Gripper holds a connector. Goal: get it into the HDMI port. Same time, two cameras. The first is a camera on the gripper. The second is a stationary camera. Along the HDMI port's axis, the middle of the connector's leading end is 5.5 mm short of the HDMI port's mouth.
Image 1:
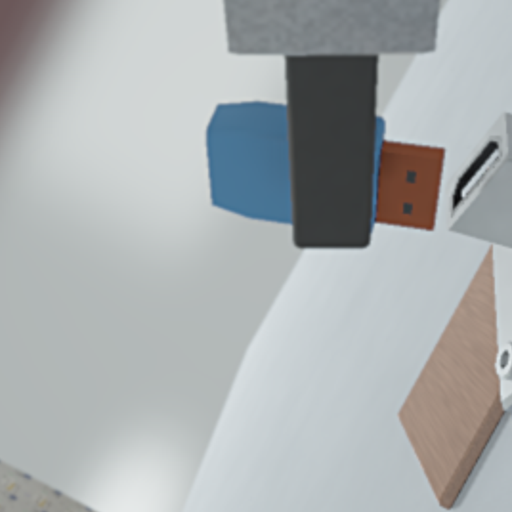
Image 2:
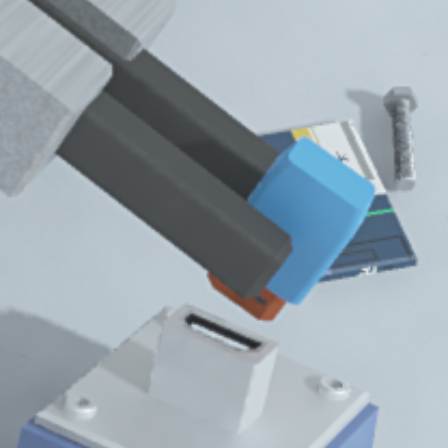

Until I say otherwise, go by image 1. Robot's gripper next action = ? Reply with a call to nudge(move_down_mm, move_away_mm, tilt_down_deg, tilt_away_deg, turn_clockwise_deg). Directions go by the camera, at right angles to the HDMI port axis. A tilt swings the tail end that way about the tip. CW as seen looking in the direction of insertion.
nudge(-3.4, 2.7, -9, -21, 8)
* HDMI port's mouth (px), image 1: (474, 172)
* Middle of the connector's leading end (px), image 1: (440, 186)
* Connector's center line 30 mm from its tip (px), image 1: (240, 159)
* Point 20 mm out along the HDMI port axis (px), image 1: (350, 135)
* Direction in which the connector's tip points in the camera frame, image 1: [0.98, 0.14, -0.15]
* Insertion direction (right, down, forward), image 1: [0.94, 0.26, 0.22]
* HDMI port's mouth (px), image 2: (220, 333)
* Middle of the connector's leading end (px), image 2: (239, 297)
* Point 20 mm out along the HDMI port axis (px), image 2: (244, 233)
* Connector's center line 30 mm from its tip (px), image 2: (321, 188)
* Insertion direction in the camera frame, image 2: [-0.15, 0.79, 0.59]
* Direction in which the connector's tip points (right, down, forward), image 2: [-0.38, 0.53, 0.76]
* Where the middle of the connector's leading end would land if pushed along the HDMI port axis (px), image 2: (233, 324)
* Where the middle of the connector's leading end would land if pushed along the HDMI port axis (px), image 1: (474, 196)
